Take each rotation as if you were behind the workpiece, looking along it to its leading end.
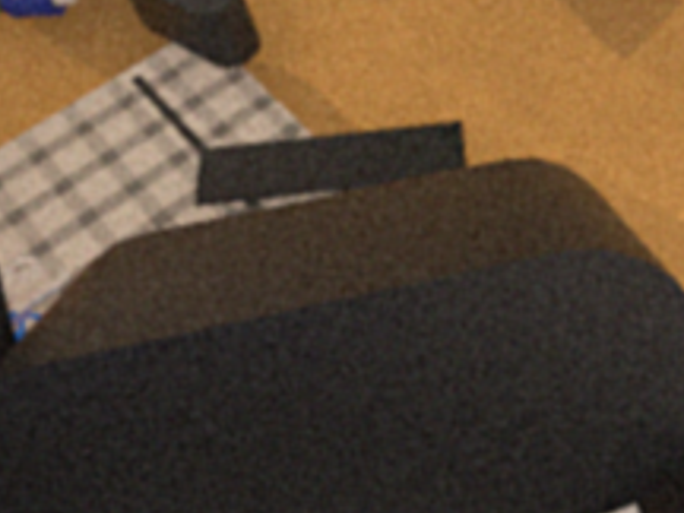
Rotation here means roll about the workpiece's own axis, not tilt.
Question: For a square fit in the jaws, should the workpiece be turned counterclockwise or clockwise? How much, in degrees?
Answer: 17° clockwise
